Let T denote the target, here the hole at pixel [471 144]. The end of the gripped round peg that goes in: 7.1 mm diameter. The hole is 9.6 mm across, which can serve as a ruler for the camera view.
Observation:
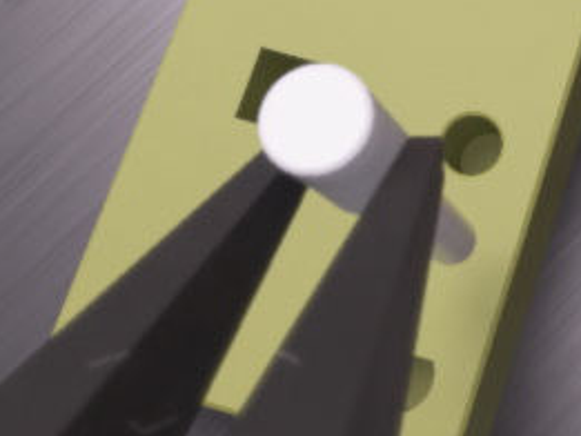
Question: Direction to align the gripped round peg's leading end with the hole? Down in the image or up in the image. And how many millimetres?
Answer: Up, 16.5 mm
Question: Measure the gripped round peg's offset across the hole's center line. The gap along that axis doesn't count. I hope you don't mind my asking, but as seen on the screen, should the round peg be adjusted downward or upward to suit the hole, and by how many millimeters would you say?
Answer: Upward, 16.5 mm
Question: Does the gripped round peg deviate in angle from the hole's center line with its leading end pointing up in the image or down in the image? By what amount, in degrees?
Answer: Down, 4°
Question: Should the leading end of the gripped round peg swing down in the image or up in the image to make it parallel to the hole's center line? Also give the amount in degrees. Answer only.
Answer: Up, 4°
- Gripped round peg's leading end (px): (450, 239)
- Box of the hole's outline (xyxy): [441, 114, 502, 175]
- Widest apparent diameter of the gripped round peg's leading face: 53 px
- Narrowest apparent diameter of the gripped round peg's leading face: 49 px
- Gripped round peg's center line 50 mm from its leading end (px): (361, 159)
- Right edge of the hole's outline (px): (502, 144)
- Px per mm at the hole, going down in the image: 6.3
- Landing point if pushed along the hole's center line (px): (472, 251)
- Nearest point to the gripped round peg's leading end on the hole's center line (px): (450, 123)
